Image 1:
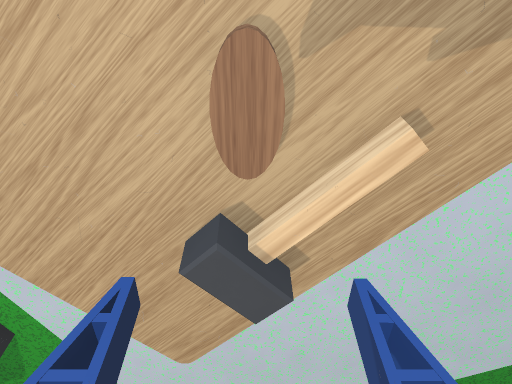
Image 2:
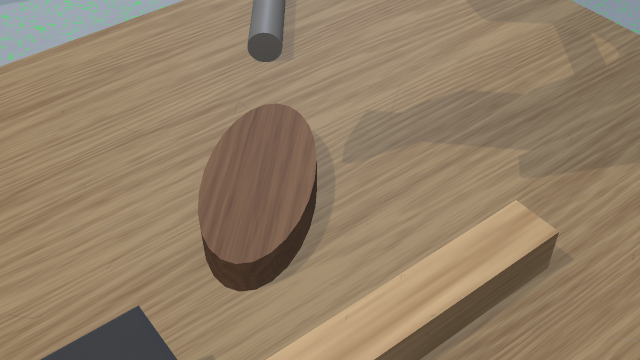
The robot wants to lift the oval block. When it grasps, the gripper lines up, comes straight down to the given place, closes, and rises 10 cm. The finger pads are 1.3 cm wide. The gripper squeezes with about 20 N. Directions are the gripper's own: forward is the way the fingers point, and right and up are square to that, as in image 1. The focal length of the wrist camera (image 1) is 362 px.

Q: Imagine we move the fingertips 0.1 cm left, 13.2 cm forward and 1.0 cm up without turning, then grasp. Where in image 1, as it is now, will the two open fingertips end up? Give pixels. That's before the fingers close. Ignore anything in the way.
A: (189, 117) and (302, 119)

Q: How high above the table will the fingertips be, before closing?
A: 2.5 cm

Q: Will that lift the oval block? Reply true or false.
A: false
